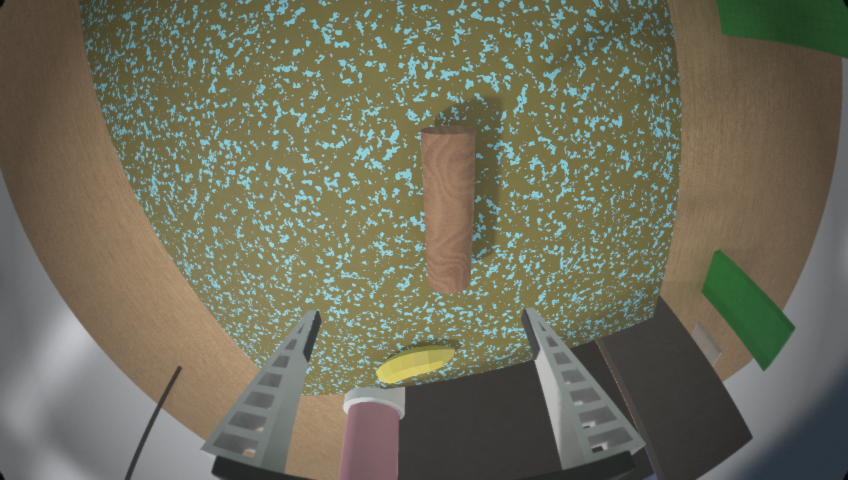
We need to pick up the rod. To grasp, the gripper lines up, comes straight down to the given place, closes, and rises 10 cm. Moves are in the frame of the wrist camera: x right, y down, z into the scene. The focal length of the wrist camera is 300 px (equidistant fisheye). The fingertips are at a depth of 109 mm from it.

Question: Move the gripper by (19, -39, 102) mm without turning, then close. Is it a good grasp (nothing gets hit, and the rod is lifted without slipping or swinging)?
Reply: No.
